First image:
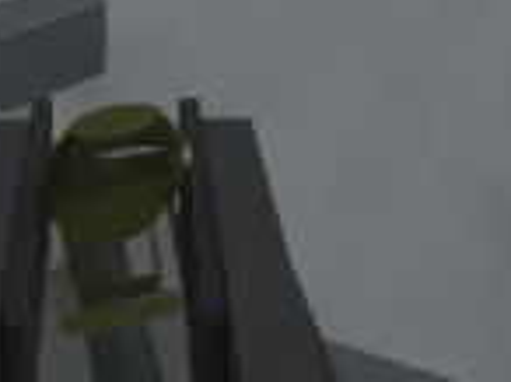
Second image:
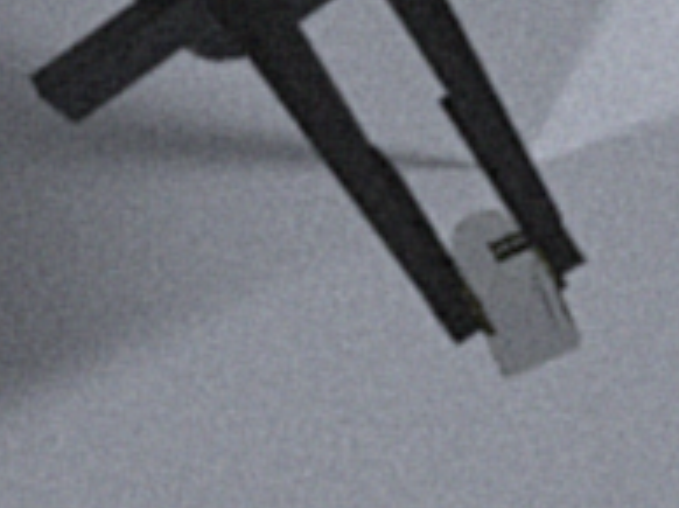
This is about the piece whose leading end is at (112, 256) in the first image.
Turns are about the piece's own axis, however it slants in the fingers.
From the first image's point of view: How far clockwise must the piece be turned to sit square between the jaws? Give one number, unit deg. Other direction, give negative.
+10
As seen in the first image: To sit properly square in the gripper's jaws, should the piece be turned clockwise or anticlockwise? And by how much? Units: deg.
clockwise, 10°
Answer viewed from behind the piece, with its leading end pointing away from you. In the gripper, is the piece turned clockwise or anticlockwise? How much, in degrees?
anticlockwise, 10°
